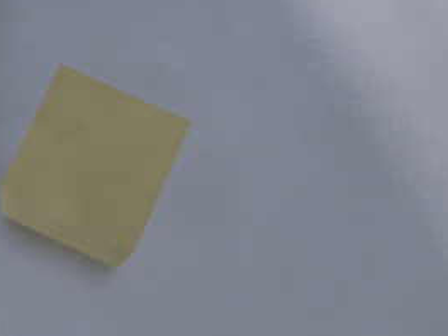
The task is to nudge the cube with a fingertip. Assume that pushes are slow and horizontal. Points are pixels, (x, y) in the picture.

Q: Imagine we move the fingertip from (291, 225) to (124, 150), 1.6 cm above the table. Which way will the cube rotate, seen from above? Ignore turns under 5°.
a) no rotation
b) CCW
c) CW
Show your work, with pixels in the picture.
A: In the picture, it goes mostly left.
The center of mass is at (89, 172). Projected to the push's height, it's at (88, 177).
The push's line passes above the center of mass.
Pushing left, above the center of mass, turns it counterclockwise.
Answer: b
